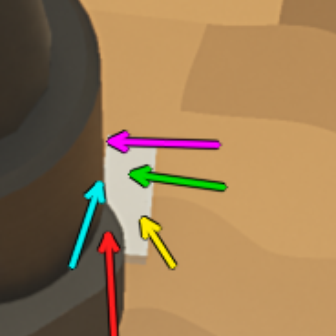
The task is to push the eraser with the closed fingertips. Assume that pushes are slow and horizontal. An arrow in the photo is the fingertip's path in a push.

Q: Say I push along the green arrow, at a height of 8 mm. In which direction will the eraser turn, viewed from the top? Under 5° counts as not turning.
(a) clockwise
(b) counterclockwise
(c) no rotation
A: b

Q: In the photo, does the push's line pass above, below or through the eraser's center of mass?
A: Above it

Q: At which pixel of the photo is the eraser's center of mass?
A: (126, 199)

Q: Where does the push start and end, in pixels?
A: From (223, 187) to (132, 174)
